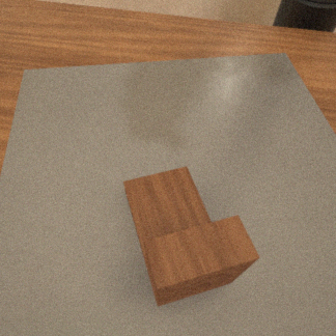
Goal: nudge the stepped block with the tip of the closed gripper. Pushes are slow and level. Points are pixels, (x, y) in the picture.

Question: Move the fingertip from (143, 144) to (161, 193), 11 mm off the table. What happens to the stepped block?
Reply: It slides along with almost no turn.

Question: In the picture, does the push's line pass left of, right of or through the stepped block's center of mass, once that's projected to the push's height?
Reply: Through it

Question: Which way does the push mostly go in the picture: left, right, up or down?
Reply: down
